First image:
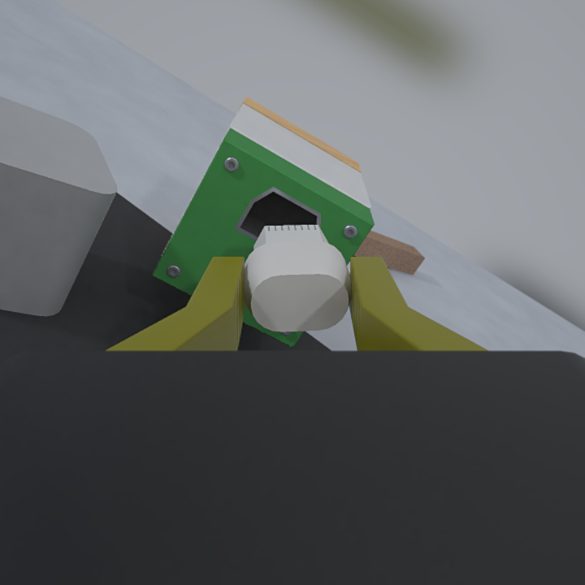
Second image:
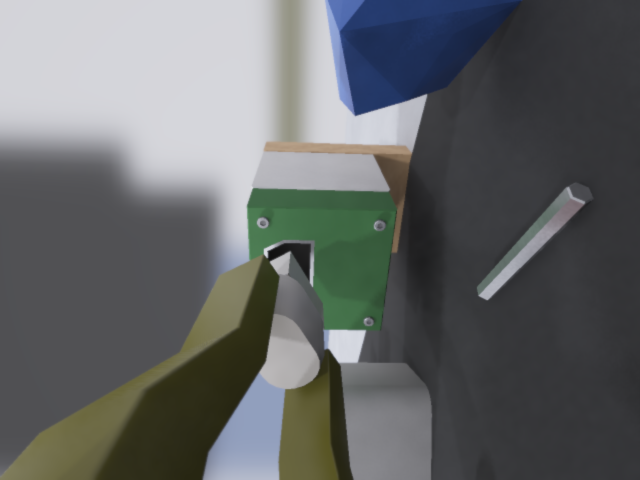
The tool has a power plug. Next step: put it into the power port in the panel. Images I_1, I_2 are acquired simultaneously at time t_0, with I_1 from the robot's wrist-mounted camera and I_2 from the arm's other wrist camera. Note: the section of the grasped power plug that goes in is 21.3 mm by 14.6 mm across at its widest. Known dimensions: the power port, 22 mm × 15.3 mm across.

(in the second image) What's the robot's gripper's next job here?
Tilt the power plug's tail end 5° away from the camera, pivoting on its tip. Turn it 30° clockwise, as seen from its tail end. Shift the power plug 4 mm away from the camera. Then slide it straight in.
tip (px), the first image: [291, 249]
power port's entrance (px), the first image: [282, 224]
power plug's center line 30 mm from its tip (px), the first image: [299, 297]
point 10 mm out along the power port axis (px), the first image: [281, 235]
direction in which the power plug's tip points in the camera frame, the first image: [-0.07, -0.45, 0.89]
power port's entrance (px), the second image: [289, 269]
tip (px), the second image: [287, 287]
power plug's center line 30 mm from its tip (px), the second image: [281, 345]
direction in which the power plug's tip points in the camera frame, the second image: [-0.02, -0.38, 0.92]
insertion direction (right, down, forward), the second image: [-0.02, -0.46, 0.89]
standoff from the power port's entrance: 16 mm
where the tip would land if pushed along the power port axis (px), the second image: [289, 261]
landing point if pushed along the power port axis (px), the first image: [292, 230]
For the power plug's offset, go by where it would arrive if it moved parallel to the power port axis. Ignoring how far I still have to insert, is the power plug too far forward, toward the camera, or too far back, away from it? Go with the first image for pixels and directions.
It's too far back.
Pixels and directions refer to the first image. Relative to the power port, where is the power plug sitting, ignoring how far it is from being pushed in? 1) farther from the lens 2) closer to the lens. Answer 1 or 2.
1
